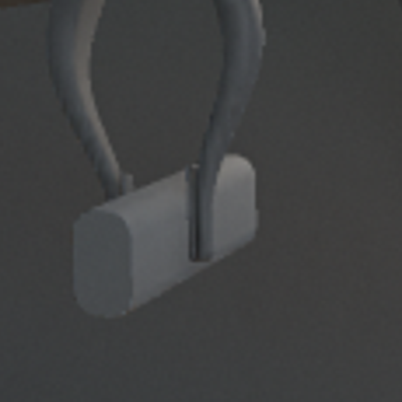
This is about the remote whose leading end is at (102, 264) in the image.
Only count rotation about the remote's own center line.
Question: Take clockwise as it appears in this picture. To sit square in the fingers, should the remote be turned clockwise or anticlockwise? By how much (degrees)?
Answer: Anticlockwise, 9 degrees
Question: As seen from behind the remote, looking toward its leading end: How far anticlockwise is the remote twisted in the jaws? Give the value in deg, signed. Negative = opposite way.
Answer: 9
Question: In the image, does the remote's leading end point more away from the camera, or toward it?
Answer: Toward
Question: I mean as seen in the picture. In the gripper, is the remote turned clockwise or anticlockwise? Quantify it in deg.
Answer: Clockwise, 9 degrees
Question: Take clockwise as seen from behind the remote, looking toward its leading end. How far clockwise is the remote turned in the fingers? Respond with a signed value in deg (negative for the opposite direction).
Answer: -9
